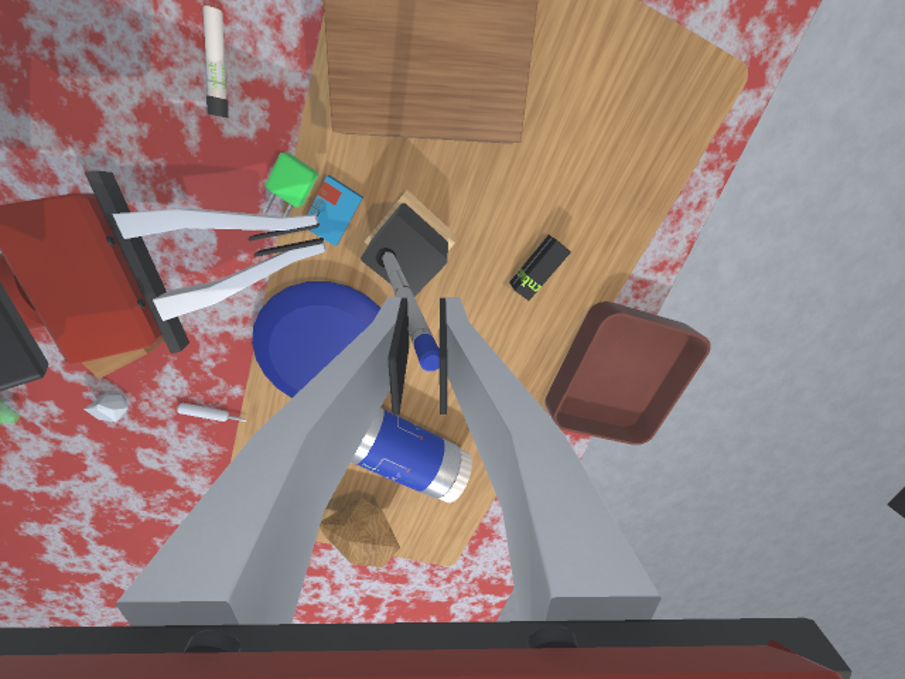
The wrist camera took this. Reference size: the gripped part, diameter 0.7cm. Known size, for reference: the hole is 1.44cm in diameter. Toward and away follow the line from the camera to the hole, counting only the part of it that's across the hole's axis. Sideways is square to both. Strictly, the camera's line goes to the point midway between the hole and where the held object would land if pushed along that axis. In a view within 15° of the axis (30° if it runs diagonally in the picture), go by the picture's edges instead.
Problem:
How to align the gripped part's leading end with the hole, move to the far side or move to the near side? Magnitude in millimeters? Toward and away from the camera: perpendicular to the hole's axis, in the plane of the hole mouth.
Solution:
Far side, 14.7 mm
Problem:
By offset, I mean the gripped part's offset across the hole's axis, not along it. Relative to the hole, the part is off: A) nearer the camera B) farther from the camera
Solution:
A
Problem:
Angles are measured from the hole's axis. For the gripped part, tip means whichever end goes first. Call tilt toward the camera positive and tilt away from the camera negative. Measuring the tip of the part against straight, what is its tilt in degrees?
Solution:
-11°
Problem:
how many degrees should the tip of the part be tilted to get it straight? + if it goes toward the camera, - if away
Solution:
+11°
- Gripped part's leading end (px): x=386, y=251
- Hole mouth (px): x=386, y=258
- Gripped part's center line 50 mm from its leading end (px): x=396, y=276
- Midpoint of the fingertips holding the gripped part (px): x=424, y=321
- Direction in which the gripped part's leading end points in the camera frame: [-0.23, -0.43, 0.87]
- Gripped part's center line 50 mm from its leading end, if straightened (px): x=370, y=285
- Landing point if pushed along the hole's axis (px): x=392, y=237
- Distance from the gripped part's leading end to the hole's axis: 14.8 mm
